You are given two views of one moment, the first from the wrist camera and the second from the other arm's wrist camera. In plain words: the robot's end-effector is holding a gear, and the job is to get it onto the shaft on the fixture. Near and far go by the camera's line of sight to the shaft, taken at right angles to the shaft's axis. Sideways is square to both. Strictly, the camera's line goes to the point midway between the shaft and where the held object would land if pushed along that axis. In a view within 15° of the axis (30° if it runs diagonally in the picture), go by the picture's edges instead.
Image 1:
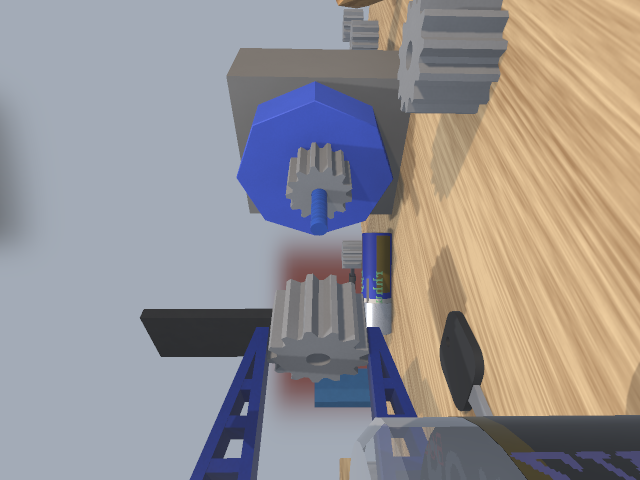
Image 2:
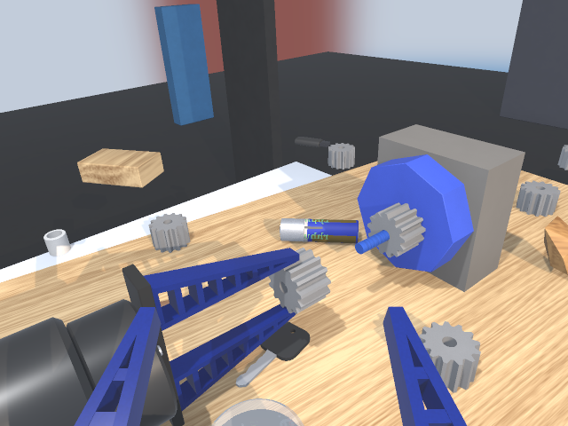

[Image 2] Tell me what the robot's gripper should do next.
It's lined up and straight, so push it straight on.
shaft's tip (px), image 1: (319, 229)
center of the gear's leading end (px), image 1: (318, 303)
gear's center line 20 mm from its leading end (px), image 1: (318, 351)
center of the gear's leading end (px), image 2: (312, 272)
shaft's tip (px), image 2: (359, 248)
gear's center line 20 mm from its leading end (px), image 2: (287, 285)
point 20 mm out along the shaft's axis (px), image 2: (337, 260)
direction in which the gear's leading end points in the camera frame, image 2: [0.79, -0.32, 0.52]
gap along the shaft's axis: 41.4 mm
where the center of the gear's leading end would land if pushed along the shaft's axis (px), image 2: (359, 248)
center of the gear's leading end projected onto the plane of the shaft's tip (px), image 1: (319, 229)
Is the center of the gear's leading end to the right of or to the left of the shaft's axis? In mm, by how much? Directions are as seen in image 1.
0.0 mm
